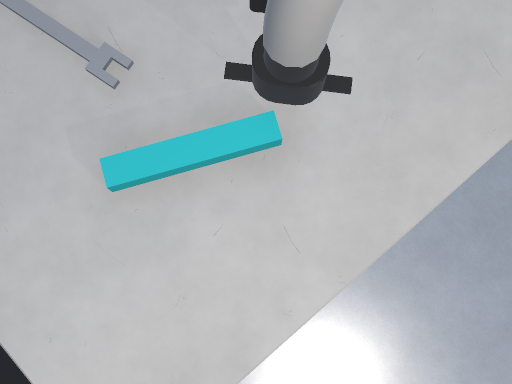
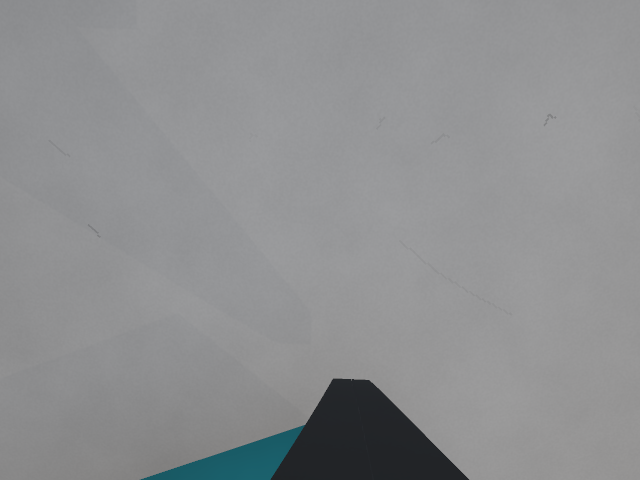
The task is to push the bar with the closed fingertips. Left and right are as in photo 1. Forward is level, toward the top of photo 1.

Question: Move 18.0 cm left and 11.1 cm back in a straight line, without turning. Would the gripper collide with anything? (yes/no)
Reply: yes
